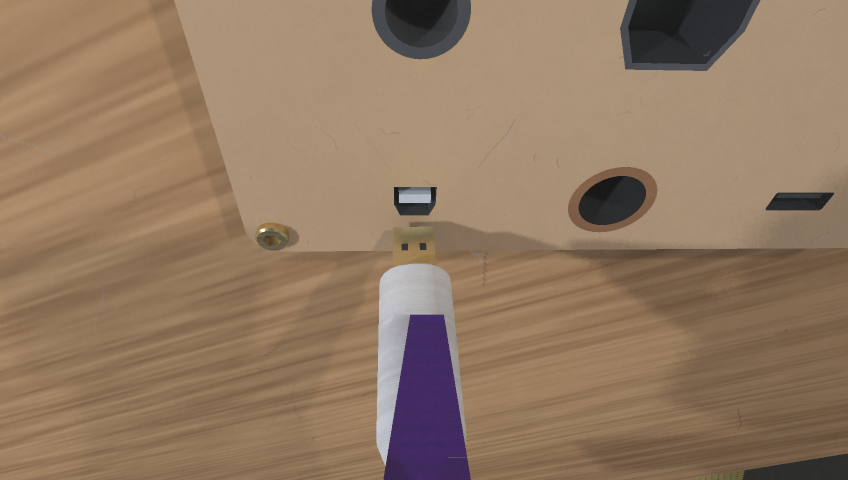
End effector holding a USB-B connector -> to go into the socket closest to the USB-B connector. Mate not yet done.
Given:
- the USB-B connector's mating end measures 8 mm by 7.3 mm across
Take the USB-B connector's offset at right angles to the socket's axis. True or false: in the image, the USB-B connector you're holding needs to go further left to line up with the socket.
False

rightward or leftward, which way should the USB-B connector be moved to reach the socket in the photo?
rightward

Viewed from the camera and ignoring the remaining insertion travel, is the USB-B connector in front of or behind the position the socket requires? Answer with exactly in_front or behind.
behind

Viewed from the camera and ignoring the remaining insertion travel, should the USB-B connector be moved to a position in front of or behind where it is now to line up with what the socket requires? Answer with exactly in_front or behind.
in_front
